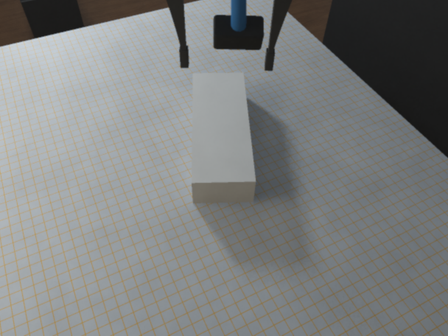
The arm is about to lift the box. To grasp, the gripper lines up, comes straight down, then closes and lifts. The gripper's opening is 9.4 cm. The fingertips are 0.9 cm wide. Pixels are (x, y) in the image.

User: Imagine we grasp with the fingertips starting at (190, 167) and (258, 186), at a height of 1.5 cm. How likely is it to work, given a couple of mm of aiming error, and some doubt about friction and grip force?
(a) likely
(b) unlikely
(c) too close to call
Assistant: c
